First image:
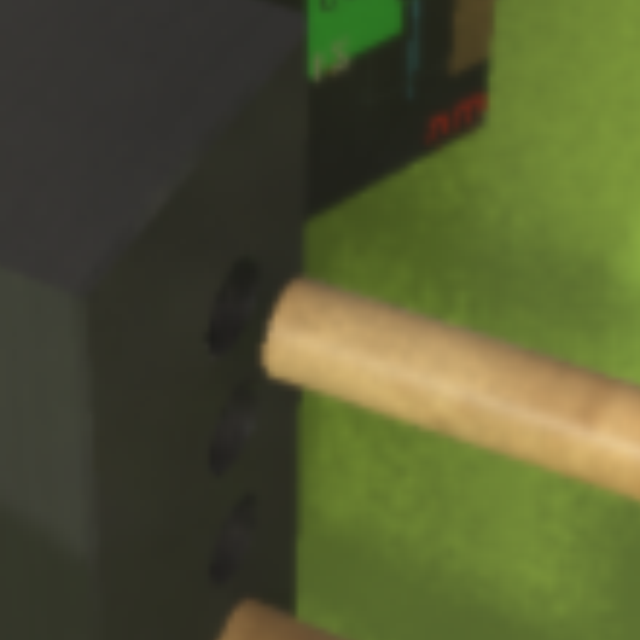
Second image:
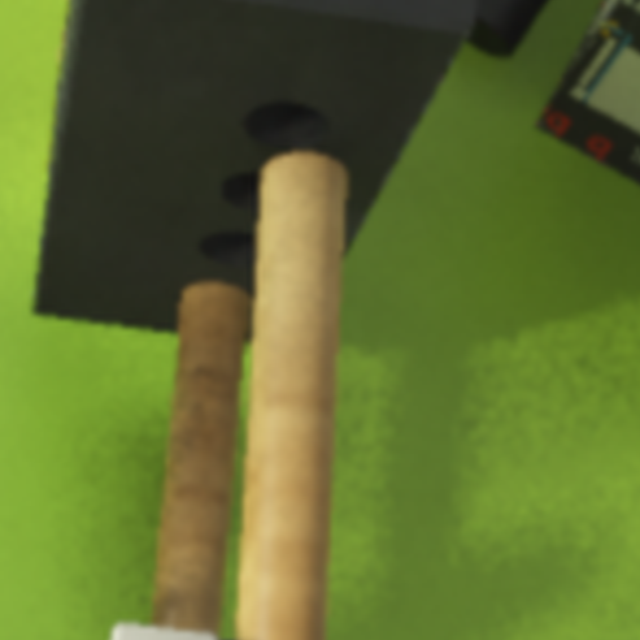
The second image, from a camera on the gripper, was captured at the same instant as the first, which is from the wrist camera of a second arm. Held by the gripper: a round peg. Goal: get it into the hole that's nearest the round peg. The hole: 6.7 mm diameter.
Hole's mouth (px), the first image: (234, 305)
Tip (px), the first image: (288, 326)
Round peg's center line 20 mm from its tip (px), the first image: (592, 426)
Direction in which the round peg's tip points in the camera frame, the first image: [-0.87, -0.30, 0.40]
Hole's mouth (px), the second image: (285, 125)
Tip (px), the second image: (304, 175)
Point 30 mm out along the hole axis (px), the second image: (254, 492)
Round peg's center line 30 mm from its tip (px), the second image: (286, 536)
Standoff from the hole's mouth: 2.6 mm
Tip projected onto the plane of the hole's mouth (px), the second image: (306, 145)
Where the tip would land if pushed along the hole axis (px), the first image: (250, 312)

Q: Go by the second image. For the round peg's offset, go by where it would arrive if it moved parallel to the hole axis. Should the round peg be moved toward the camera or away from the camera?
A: toward the camera

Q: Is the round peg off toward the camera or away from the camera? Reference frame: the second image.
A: away from the camera

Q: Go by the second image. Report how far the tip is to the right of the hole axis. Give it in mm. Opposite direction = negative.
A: 1.7

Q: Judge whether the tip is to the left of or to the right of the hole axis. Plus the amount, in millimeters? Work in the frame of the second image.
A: Right, 1.7 mm

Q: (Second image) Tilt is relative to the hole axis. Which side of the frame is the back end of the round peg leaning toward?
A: Right

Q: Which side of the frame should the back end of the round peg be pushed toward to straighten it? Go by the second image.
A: Left
